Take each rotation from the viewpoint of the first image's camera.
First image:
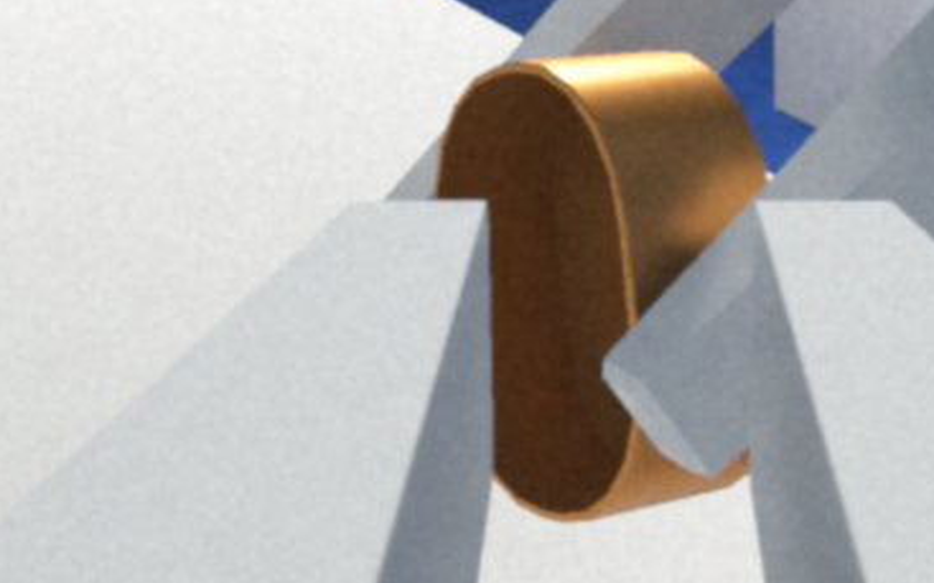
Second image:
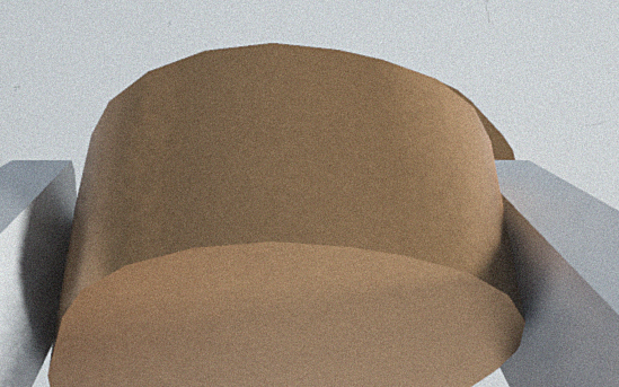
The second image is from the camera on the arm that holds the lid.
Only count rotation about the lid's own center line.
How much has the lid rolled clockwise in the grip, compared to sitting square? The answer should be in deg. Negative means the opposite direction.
-18
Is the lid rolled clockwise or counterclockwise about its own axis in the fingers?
Counterclockwise
